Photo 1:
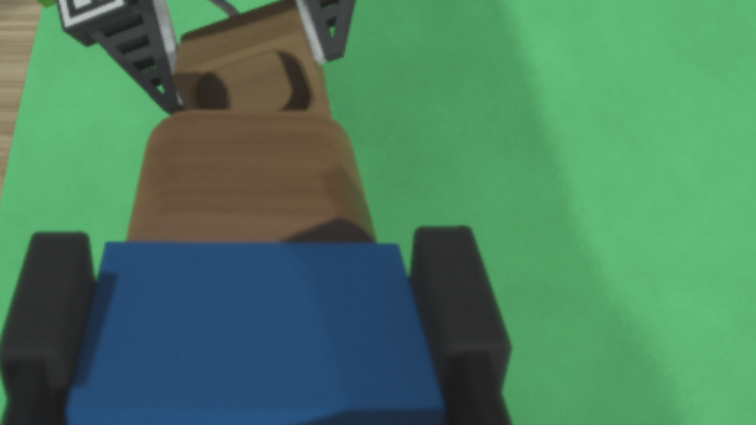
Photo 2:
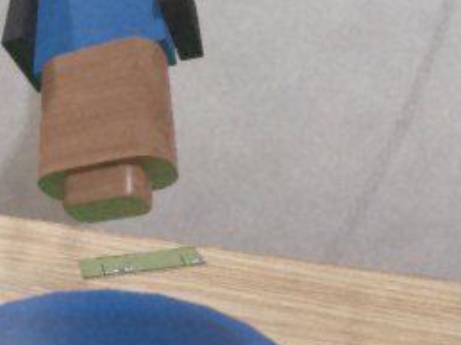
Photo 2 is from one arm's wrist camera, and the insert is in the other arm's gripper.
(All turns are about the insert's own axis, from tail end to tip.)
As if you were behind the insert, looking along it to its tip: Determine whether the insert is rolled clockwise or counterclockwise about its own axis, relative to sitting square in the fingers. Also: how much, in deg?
Clockwise, 2°
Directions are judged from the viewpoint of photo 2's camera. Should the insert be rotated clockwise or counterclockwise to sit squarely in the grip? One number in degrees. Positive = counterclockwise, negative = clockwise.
-2
